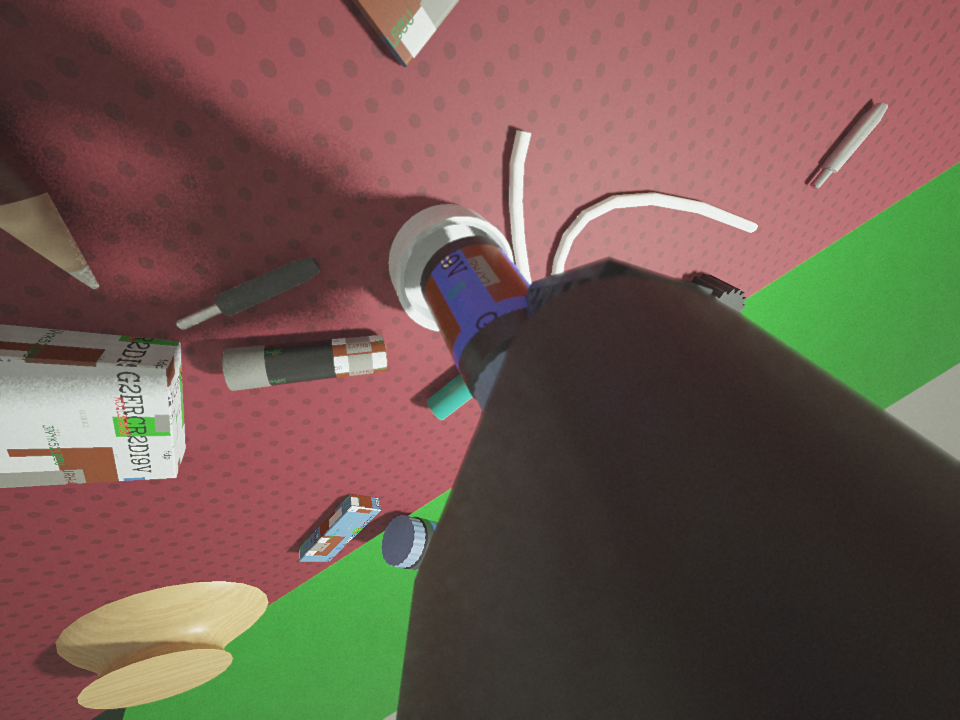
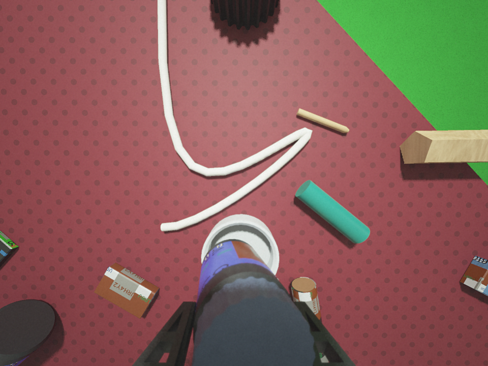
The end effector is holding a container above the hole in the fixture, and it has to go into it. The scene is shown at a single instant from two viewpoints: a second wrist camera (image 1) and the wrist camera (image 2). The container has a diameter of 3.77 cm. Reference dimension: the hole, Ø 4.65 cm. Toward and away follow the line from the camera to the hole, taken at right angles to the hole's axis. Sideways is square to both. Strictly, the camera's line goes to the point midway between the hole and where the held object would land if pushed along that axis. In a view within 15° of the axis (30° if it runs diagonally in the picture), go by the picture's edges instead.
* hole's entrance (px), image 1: (458, 280)
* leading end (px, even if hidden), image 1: (462, 274)
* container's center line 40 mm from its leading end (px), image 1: (505, 343)
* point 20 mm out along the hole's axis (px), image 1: (473, 301)
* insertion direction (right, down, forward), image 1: [-0.36, -0.60, 0.72]
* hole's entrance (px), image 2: (240, 258)
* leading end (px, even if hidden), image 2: (230, 267)
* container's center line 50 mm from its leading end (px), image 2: (246, 322)
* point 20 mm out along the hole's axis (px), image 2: (239, 275)
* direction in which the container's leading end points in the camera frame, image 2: [-0.18, 0.07, 0.98]
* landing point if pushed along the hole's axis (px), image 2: (231, 261)
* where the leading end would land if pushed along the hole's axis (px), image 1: (456, 266)
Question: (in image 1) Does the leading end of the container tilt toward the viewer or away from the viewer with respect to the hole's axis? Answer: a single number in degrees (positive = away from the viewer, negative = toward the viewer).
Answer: -12
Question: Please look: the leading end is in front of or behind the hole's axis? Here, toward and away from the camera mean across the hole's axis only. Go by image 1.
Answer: in front
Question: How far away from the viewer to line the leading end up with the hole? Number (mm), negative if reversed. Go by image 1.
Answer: +5.4
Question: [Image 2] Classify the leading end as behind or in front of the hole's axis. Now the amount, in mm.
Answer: behind, 2.7 mm
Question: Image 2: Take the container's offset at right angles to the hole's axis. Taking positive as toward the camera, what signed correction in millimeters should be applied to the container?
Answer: +2.7 mm
